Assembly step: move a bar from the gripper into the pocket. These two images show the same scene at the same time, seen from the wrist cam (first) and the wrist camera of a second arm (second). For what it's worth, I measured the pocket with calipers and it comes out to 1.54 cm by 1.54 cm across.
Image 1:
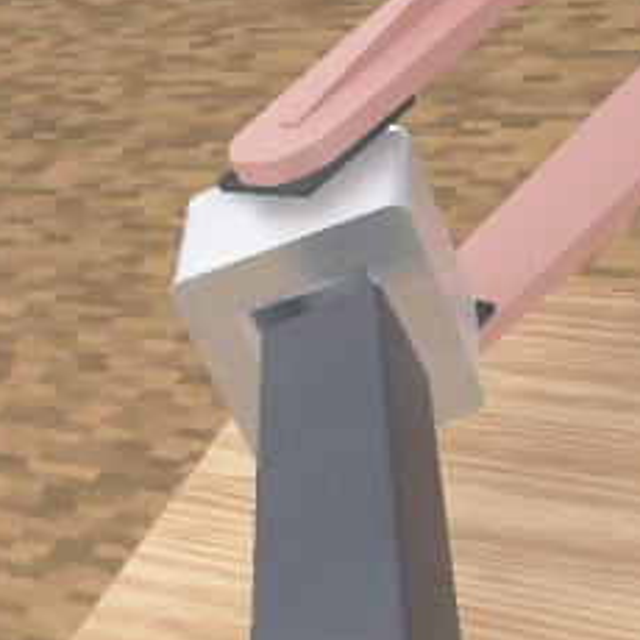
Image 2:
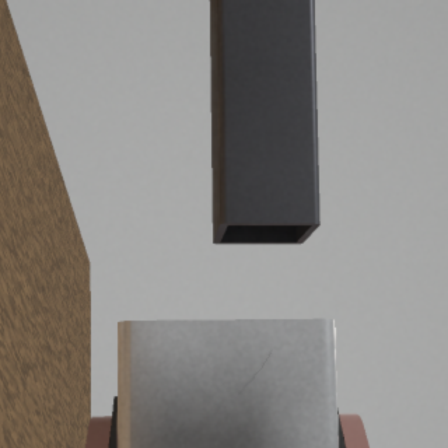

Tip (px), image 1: (346, 359)
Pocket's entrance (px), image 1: (330, 349)
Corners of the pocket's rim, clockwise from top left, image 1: (249, 318), (365, 277), (410, 379), (297, 416)
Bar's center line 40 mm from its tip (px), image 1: (356, 578)
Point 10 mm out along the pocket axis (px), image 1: (328, 393)
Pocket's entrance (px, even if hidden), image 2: (223, 334)
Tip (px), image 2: (263, 234)
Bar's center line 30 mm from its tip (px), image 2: (260, 49)
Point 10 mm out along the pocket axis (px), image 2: (222, 273)
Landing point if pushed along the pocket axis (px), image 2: (265, 329)
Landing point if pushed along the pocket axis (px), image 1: (347, 294)
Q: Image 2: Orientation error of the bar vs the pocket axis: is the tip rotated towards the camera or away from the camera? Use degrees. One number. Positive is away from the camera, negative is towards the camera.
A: 2
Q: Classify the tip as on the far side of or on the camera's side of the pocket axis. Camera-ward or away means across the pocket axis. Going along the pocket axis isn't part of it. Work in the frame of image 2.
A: Camera's side
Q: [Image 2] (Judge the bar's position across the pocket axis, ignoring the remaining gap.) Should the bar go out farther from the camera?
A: Yes
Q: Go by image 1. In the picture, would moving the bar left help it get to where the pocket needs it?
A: Yes
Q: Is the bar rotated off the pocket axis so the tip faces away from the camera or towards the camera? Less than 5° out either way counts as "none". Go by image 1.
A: none
